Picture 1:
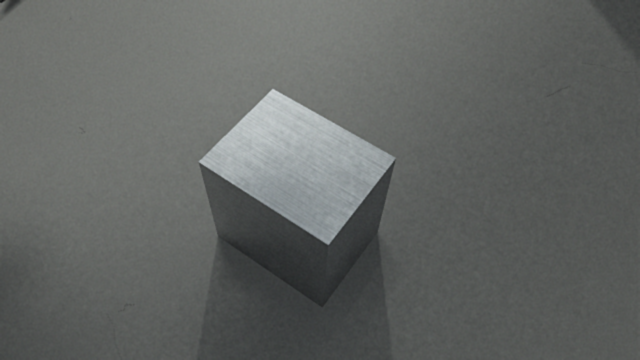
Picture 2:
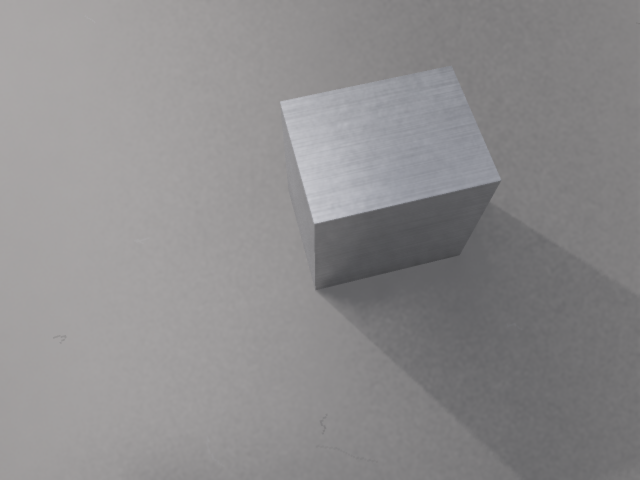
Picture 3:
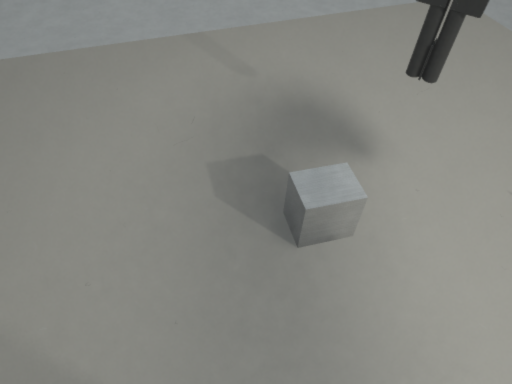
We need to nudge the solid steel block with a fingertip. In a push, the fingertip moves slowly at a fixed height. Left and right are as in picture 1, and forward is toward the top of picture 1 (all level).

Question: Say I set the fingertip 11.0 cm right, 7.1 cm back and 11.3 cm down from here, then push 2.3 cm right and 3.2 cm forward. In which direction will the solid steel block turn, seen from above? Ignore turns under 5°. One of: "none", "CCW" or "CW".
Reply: CCW
